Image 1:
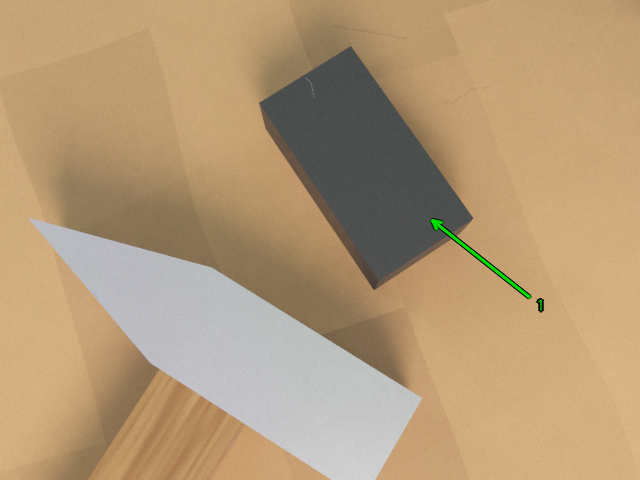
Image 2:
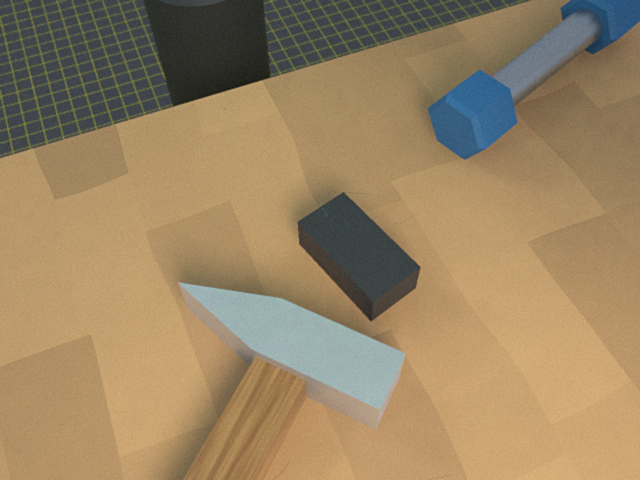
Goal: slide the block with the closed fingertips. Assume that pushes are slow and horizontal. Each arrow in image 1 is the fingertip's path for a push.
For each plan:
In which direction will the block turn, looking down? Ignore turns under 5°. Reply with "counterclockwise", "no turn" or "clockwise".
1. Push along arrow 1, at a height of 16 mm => no turn
